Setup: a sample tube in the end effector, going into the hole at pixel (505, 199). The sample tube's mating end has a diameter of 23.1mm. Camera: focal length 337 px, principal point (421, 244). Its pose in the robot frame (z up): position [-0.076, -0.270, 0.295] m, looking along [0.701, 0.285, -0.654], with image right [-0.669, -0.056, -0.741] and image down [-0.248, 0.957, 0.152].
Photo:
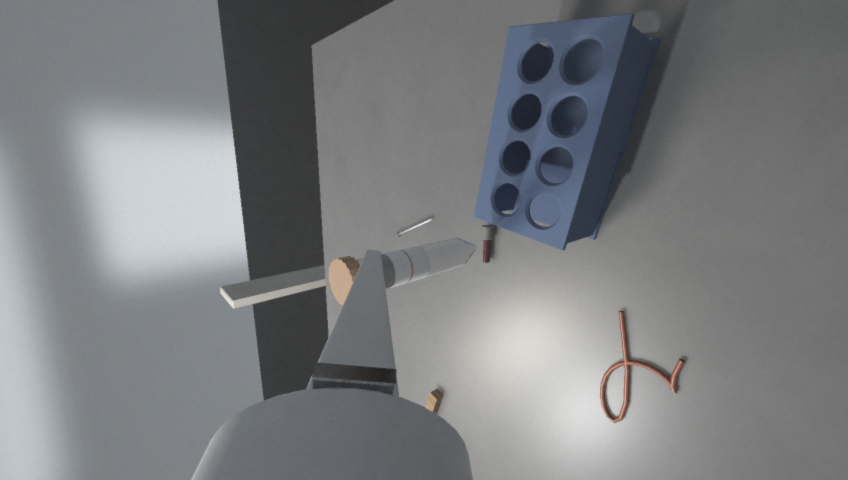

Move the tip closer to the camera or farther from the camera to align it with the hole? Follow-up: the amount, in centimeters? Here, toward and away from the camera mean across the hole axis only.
Closer, 2.47 cm
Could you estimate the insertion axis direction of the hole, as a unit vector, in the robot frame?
[0.00, 0.00, -1.00]
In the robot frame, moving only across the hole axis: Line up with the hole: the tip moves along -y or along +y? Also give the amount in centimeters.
-y, 4.12 cm
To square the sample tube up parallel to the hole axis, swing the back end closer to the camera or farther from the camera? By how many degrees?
Farther, 1°
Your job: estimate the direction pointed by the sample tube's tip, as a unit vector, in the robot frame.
[0.02, 0.00, -1.00]
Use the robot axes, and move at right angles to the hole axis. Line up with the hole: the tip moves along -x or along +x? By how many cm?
-x, 1.11 cm
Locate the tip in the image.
(474, 247)
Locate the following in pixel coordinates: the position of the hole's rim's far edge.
(492, 202)
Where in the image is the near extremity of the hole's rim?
(519, 195)
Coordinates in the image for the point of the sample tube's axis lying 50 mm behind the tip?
(431, 258)
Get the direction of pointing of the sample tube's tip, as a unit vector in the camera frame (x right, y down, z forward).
[0.73, -0.16, 0.66]
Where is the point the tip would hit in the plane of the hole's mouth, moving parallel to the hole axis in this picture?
(488, 244)
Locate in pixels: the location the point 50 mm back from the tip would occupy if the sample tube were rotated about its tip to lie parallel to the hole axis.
(430, 258)
